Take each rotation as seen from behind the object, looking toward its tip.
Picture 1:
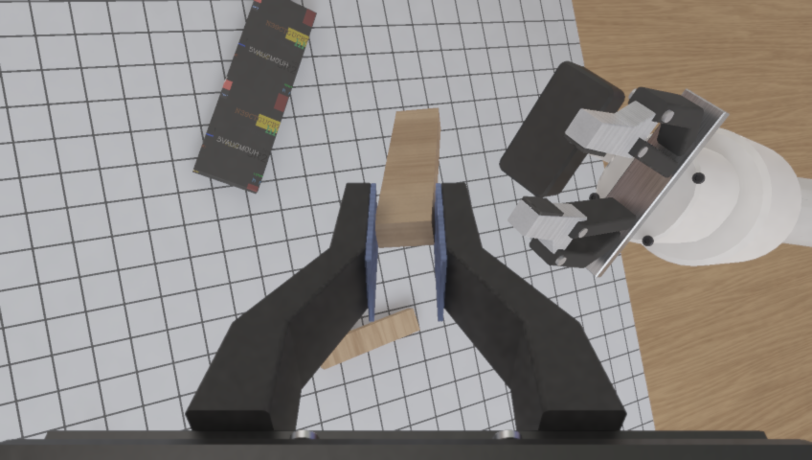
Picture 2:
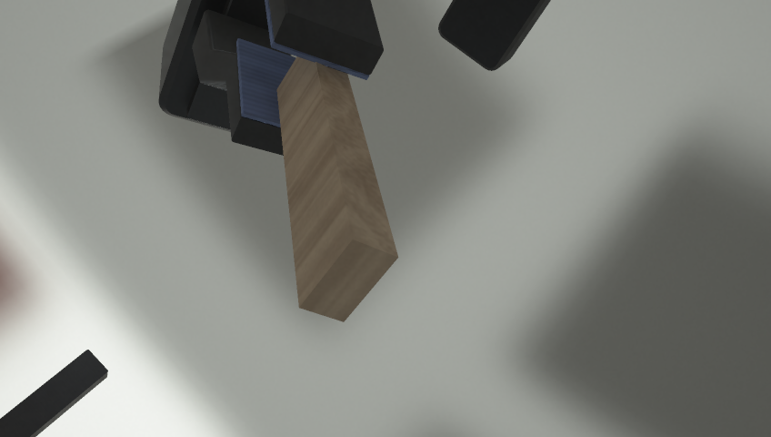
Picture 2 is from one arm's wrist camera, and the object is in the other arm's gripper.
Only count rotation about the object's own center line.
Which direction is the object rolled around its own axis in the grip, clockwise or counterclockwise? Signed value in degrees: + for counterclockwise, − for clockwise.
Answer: +8
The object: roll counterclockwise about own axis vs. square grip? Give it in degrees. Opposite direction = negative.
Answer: +8
